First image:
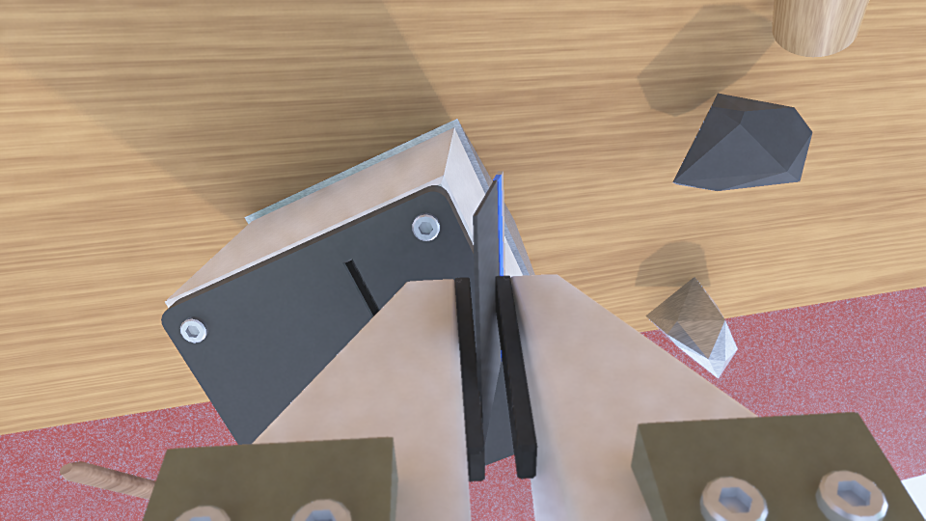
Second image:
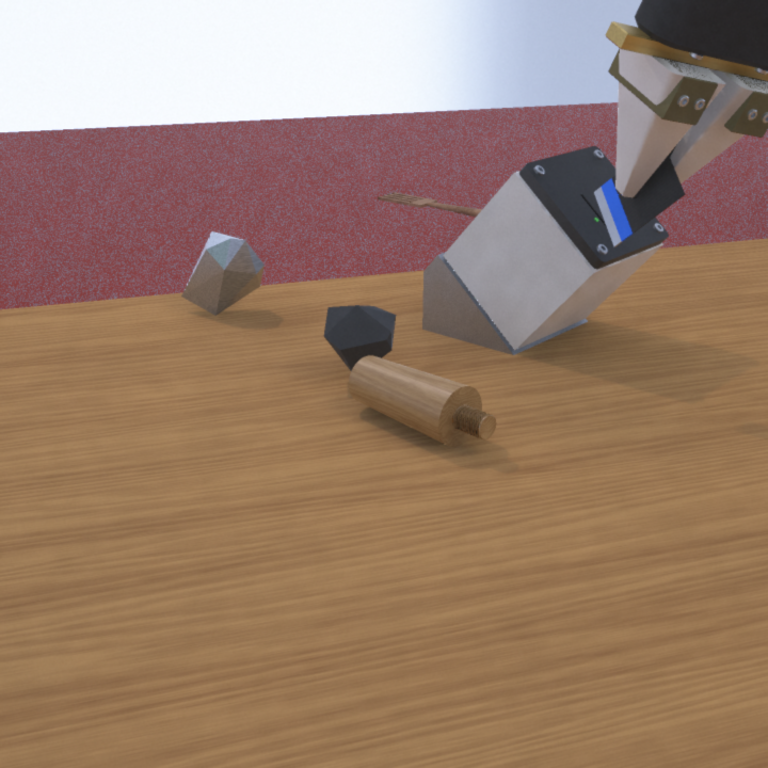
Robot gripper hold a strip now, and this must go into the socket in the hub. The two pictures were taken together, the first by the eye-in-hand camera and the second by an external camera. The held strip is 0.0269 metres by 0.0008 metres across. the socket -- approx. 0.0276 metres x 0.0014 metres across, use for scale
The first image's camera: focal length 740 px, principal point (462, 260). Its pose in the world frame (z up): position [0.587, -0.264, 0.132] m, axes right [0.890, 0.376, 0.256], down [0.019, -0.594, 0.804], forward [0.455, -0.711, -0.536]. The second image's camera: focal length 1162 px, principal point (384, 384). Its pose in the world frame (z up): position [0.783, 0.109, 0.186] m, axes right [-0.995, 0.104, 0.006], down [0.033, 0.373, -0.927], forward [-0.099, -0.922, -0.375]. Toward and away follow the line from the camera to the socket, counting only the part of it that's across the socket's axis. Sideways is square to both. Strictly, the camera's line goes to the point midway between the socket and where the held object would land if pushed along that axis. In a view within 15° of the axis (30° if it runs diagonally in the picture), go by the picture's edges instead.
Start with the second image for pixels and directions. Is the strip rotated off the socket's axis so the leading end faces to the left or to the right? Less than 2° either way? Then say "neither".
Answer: Left
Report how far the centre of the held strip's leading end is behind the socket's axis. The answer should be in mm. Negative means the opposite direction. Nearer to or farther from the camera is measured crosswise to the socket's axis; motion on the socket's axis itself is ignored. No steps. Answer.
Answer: -29.1
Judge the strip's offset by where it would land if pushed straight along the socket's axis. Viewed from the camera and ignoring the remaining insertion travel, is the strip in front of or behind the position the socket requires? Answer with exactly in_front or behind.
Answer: in_front
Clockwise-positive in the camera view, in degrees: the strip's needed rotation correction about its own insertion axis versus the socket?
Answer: -22.7°
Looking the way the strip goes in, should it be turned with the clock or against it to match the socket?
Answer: Against it
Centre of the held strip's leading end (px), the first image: (502, 257)
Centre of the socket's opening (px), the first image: (382, 325)
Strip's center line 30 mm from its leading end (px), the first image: (484, 318)
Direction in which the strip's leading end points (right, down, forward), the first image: [0.12, -0.24, 0.96]
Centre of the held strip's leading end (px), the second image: (604, 219)
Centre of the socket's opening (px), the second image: (600, 218)
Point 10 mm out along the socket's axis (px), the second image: (615, 203)
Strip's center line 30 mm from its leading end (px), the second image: (659, 176)
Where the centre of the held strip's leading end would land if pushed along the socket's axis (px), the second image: (578, 246)
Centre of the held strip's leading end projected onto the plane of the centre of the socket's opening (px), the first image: (499, 226)
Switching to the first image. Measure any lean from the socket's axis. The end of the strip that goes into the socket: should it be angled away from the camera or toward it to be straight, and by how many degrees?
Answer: Toward the camera, 3.7°
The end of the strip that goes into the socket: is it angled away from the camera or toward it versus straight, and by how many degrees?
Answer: Away from the camera, 3.7°
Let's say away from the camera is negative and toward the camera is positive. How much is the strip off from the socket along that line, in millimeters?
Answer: +22.5 mm
